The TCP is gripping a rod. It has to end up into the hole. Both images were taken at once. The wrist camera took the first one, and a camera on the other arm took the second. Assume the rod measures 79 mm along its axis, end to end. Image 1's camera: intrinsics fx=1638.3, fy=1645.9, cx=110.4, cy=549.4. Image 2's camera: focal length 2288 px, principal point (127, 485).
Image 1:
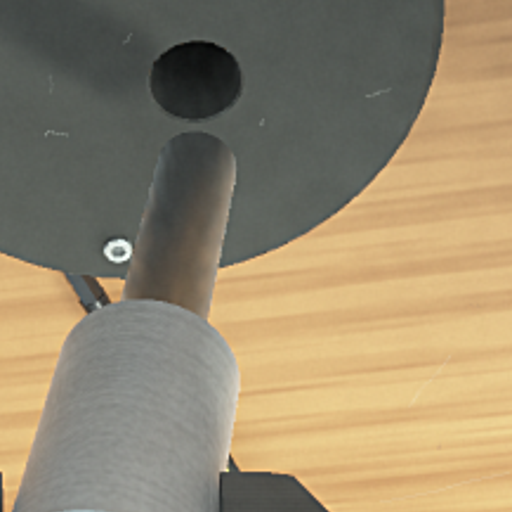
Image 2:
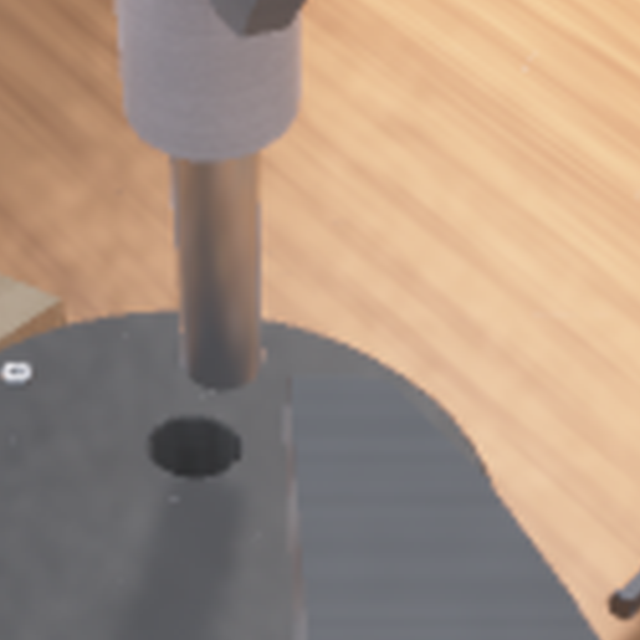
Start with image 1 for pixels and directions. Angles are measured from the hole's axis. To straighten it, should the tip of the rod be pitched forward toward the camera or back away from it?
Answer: The tip should be pitched forward toward the camera.
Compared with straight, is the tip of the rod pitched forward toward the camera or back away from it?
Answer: The tip is pitched back away from the camera.
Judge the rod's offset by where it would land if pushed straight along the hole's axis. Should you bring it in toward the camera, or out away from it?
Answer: In toward the camera
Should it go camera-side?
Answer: Yes.
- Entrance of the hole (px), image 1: (195, 82)
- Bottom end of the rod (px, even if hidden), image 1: (197, 165)
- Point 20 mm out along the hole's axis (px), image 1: (200, 180)
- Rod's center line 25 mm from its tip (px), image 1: (172, 272)
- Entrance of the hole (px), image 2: (194, 445)
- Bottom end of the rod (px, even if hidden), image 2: (222, 363)
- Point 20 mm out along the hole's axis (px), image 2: (200, 323)
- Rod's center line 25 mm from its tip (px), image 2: (217, 226)
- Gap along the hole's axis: 13 mm
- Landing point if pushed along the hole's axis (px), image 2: (218, 439)
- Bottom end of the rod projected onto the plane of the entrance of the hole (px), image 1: (194, 104)
